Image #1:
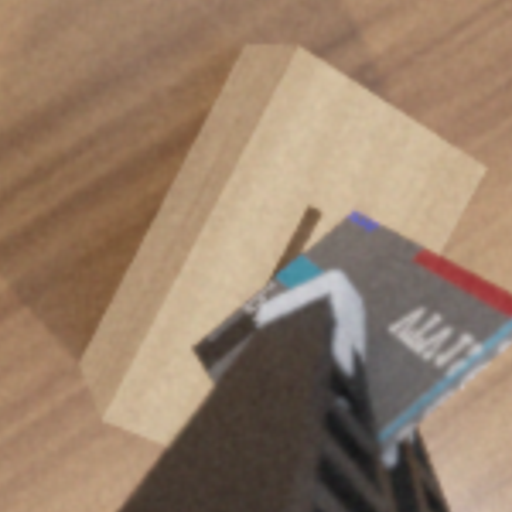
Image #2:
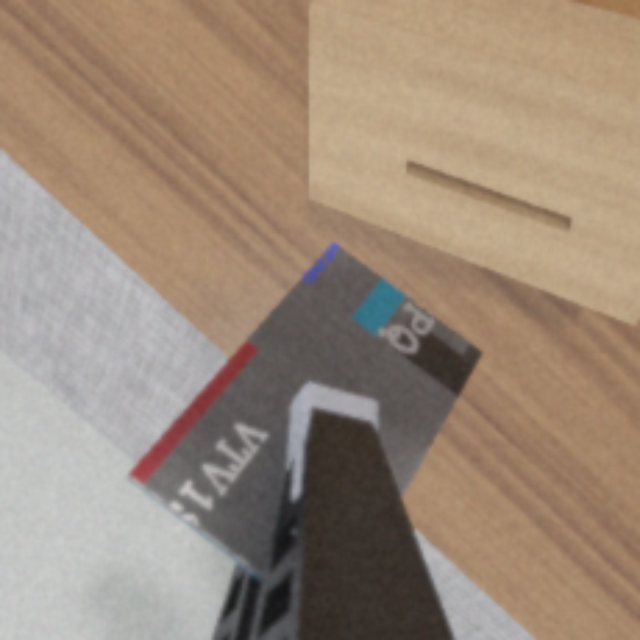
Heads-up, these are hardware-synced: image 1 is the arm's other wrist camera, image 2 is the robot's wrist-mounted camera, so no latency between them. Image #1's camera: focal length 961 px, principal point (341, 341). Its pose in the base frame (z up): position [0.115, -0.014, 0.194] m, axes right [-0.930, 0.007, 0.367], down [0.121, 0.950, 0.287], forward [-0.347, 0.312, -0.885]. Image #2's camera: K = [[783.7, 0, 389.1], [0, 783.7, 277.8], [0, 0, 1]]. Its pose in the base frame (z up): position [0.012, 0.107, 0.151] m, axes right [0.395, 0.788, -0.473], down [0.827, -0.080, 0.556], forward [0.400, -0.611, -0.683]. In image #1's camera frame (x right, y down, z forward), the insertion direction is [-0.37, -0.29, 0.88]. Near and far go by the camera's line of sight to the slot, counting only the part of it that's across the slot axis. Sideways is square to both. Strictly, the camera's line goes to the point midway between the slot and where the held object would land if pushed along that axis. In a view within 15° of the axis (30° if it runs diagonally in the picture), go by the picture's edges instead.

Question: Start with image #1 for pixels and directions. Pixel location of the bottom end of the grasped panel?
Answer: (277, 283)
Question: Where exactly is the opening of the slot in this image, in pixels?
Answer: (271, 291)
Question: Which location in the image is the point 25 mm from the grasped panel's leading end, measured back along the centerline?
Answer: (328, 330)
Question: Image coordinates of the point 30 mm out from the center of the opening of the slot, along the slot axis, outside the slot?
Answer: (330, 338)
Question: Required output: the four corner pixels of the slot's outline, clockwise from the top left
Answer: (308, 204), (323, 212), (235, 376), (220, 369)
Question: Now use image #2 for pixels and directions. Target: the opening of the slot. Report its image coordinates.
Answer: (485, 194)
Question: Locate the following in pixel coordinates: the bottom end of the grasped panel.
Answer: (406, 299)
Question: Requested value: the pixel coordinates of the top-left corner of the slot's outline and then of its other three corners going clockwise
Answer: (406, 159), (572, 218), (568, 232), (405, 173)
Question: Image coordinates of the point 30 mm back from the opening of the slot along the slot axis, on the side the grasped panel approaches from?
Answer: (413, 283)
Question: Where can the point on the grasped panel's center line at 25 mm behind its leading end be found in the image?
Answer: (337, 396)
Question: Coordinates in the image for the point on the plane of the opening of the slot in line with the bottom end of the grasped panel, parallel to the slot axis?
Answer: (462, 229)
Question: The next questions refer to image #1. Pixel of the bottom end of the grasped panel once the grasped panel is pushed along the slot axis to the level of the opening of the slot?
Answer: (234, 251)
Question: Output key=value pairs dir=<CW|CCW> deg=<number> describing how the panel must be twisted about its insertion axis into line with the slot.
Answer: dir=CCW deg=22
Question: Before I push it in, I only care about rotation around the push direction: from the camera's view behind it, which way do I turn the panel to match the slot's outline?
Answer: Counterclockwise
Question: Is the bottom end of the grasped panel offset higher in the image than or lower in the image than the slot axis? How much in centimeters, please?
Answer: 0.80 cm higher
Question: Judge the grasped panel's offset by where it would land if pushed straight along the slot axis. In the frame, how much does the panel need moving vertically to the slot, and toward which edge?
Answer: 8.0 mm, toward the bottom edge
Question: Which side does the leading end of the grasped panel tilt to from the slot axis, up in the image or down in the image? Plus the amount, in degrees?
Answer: 1° up
